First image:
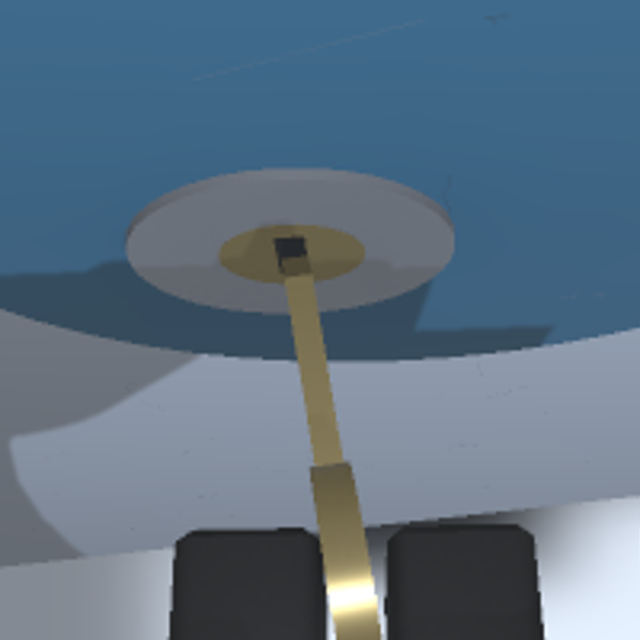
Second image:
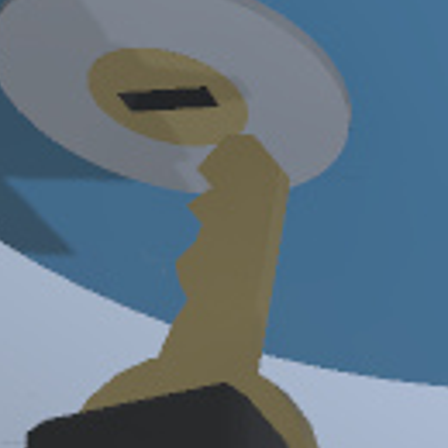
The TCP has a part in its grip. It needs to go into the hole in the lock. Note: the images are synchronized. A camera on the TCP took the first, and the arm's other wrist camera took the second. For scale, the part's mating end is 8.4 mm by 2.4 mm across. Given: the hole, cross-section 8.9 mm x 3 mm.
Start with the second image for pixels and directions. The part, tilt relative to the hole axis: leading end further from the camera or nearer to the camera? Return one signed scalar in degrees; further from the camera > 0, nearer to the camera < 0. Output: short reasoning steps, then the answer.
If it were straight, the part would be seen about 59° from end-on
It's seen about 65° from end-on
Its back end leans 65 - 59 = 6° further from the camera, so its leading end points nearer to the camera
So: -6
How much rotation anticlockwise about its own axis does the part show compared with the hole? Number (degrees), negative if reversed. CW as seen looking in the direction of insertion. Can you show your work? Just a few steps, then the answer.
Across its leading end, its midline runs from [230, 141] to [258, 140]
Matched to the hole, that would run from [231, 141] to [258, 140]
So it's rolled about 1° clockwise
So: -1
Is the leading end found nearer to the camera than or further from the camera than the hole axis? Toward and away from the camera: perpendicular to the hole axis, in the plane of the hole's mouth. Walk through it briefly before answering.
The second image: leading end at [244, 141], hole at [167, 99]
The first image: leading end at [295, 263], hole at [292, 255]
Let g be the gap along the axis, d the offset away from the second image's camera, and s the offset to the right in the second image
s ≈ 7.2 mm
In the second image it looks 1.4 mm out along the axis: 0.85 g + 0.53 d - 0.02 s = 1.4
In the first image it looks 0.3 mm across the axis (right is positive): 0.87 d + 0.49 s = 0.3
Solving: g = 4.1 mm, d = -3.7 mm
So: Nearer
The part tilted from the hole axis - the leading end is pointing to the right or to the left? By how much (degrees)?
Left, 4°
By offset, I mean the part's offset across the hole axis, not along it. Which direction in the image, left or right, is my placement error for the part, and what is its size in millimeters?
Right, 7.2 mm
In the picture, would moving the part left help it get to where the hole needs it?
Yes
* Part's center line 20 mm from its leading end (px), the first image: [331, 478]
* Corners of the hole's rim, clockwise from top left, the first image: [273, 237], [304, 236], [309, 272], [280, 274]
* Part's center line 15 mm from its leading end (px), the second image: [214, 311]
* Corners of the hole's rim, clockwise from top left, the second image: [115, 92], [206, 86], [220, 106], [131, 112]
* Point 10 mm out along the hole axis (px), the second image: [139, 199]
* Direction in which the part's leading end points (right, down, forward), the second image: [0.17, -0.96, 0.24]
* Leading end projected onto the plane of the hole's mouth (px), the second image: [255, 99]
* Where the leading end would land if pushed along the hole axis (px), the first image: [293, 219]
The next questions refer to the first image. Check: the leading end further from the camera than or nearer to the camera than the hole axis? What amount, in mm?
Nearer, 8.1 mm
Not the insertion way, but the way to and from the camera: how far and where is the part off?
8.1 mm too close to the camera
